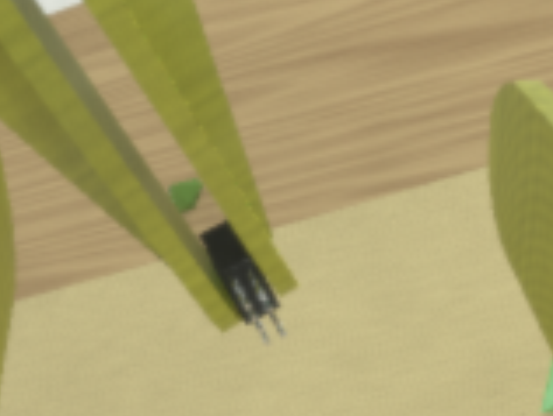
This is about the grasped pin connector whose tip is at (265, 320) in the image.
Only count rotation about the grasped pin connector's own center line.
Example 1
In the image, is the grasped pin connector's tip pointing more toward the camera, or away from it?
Toward

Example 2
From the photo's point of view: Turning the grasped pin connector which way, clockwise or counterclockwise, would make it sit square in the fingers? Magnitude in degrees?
4 deg counterclockwise
